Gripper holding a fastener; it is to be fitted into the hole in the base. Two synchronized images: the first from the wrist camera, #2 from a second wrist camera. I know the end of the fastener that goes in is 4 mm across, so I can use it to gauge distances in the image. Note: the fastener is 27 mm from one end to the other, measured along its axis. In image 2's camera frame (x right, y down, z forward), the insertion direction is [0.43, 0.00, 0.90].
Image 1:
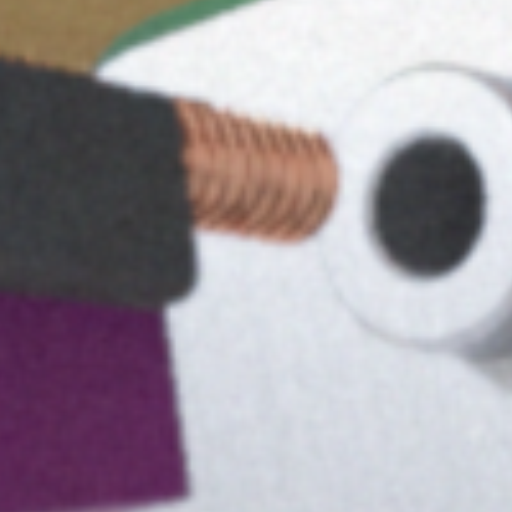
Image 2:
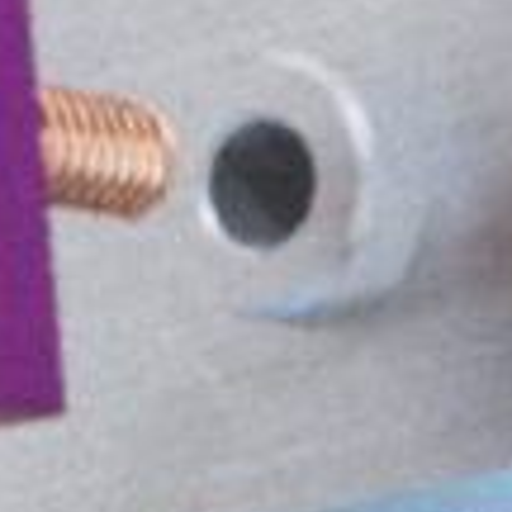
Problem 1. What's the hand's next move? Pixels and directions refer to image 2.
It's lined up and straight, so push it straight in.
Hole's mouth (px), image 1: (425, 205)
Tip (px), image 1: (294, 183)
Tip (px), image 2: (131, 163)
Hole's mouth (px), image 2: (256, 184)
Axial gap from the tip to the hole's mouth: 6.5 mm
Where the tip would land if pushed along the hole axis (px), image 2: (254, 186)
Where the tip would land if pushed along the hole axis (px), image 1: (427, 208)
